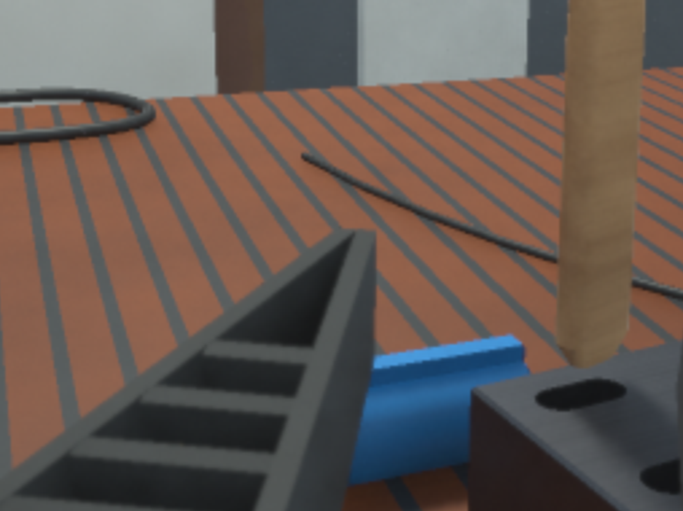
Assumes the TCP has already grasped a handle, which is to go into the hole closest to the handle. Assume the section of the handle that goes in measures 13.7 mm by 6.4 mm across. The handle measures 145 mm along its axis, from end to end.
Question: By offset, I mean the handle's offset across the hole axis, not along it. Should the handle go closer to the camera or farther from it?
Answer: Closer
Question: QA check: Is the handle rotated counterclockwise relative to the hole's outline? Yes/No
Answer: Yes
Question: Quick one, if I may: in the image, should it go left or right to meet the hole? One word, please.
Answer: left
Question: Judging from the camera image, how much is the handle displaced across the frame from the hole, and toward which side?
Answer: 1.3 mm toward the right
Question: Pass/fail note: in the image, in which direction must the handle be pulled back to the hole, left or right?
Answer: Left
